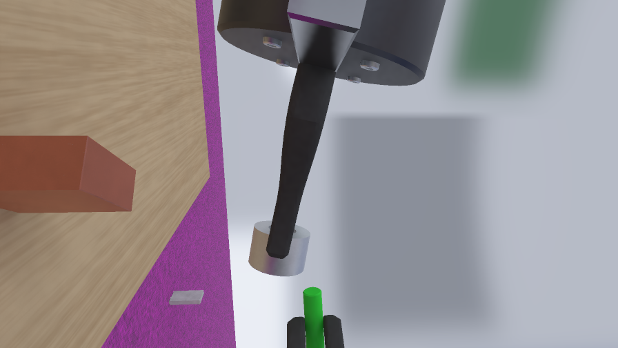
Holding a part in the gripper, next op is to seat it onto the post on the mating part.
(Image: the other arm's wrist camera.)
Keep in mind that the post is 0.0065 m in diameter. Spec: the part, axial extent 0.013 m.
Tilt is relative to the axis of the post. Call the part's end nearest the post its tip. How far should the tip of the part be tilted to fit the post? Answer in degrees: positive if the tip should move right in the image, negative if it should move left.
+13°

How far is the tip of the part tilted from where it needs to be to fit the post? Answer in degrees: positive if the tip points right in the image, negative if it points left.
-13°

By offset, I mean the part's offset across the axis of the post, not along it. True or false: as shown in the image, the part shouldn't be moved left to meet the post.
True
